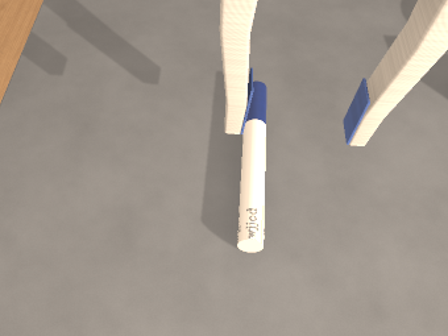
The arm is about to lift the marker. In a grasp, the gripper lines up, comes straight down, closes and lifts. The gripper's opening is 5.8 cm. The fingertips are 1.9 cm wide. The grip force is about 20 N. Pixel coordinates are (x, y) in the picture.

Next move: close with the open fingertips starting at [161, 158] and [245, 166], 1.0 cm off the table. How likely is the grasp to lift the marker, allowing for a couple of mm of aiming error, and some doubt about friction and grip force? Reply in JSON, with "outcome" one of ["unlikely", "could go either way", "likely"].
{"outcome": "unlikely"}
